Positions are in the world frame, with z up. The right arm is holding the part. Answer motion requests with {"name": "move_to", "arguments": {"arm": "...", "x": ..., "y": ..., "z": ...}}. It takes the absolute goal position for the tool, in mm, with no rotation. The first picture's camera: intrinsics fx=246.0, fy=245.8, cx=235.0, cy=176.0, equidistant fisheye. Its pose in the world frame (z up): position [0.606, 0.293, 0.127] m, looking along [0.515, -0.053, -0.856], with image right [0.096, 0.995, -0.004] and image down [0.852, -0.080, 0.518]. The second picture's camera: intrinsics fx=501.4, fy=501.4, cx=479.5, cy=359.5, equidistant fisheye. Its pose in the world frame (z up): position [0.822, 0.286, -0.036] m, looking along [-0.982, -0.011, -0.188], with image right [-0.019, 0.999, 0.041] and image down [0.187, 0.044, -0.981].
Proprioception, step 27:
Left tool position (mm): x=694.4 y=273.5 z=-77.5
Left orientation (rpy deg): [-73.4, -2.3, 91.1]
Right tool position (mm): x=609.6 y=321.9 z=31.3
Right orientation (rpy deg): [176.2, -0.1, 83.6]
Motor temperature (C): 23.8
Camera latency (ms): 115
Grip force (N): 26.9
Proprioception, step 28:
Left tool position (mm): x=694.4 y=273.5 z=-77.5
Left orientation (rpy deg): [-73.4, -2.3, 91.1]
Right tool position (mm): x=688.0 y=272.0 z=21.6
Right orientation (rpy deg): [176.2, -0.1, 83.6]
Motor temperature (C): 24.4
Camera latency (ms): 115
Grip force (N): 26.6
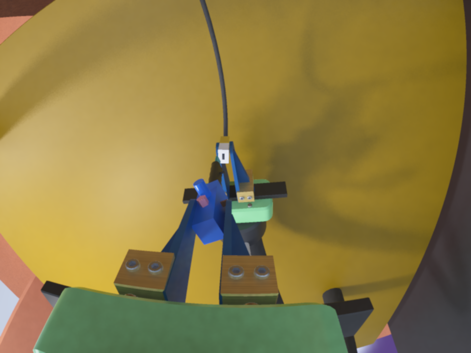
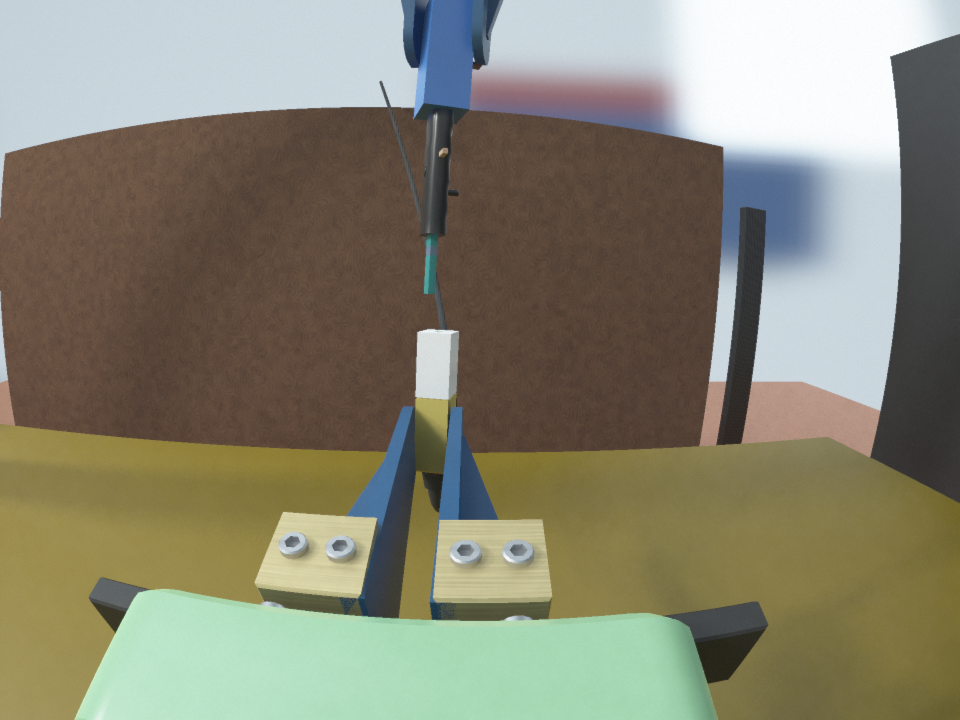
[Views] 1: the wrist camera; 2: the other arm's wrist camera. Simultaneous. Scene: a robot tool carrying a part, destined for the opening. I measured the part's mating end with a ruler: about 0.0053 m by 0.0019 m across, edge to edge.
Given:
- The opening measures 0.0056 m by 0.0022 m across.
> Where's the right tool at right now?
x=688.0 y=272.0 z=21.6
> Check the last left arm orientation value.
[-73.4, -2.3, 91.1]
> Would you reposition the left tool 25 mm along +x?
{"name": "move_to", "arguments": {"arm": "left", "x": 719.4, "y": 273.5, "z": -77.5}}
